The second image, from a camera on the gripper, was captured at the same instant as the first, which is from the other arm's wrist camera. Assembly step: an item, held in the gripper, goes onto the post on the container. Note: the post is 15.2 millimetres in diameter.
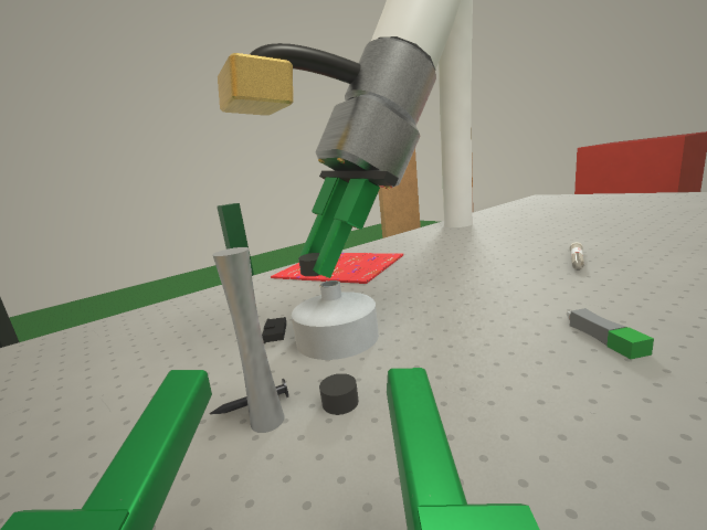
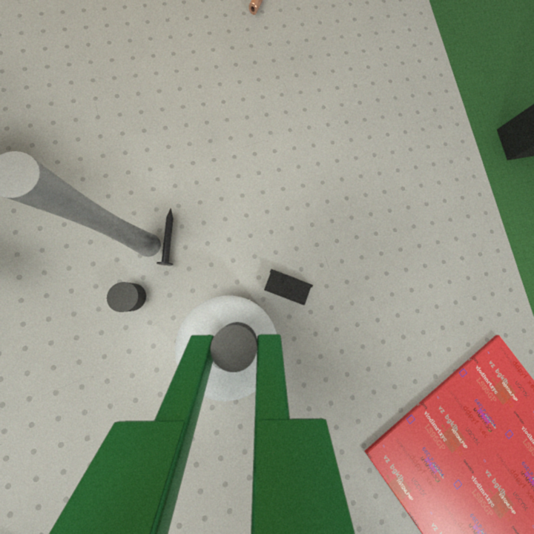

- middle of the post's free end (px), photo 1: (329, 283)
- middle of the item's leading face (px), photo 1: (314, 272)
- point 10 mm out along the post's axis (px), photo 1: (328, 270)
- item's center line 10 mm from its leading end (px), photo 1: (312, 259)
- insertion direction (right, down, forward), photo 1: [0.12, 0.95, 0.27]
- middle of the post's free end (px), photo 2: (223, 354)
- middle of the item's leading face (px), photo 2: (237, 342)
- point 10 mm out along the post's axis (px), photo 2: (220, 359)
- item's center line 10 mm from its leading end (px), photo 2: (234, 347)
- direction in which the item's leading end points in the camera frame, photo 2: [-0.01, 0.12, 0.99]
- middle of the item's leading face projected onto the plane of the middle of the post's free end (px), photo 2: (238, 339)
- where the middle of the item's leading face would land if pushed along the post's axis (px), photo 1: (316, 283)

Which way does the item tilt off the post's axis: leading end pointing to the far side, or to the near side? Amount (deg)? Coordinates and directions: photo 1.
3° to the far side

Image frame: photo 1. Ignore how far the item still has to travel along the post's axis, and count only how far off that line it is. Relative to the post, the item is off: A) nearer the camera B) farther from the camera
B

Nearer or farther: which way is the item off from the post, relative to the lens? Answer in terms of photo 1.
Farther

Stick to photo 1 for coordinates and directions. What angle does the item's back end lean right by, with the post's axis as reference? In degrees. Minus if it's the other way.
1
